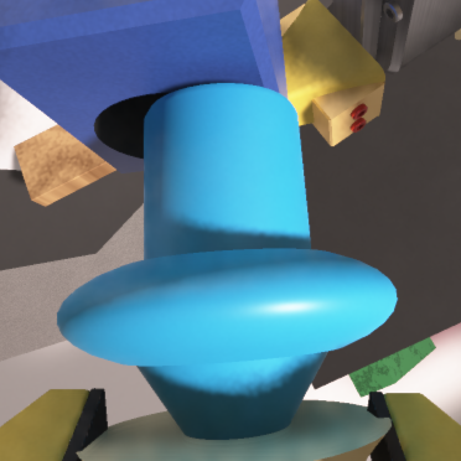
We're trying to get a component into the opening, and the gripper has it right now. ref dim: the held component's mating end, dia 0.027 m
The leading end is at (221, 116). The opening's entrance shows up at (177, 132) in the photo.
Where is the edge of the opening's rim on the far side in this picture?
(181, 161)

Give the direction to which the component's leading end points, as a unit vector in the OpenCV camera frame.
[-0.07, -0.95, 0.30]

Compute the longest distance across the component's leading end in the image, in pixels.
145

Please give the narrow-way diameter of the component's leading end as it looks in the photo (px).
58

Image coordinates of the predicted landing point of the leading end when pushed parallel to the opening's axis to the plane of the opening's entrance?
(221, 111)

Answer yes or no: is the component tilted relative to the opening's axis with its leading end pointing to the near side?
Yes

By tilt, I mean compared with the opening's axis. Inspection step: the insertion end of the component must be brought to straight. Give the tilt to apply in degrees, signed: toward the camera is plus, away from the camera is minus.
-4°

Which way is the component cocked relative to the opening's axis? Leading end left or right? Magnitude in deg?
0 degrees

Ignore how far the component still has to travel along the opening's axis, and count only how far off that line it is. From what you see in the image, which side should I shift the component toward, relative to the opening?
The left

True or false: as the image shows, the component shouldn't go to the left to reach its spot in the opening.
False

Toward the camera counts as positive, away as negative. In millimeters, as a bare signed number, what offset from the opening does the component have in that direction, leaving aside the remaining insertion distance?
8.3

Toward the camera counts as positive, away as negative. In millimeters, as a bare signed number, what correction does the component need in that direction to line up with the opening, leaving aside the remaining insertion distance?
-8.3

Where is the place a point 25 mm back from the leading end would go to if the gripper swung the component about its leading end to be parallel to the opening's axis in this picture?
(228, 256)

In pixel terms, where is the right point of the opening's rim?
(256, 130)
